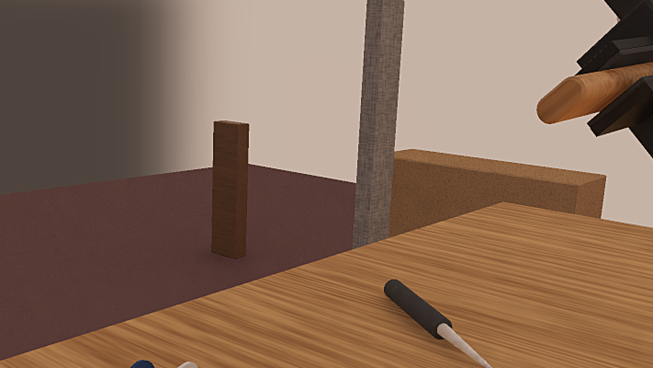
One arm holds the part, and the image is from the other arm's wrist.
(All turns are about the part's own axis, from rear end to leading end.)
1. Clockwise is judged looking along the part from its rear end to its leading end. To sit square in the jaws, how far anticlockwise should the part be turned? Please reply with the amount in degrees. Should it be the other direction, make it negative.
-3
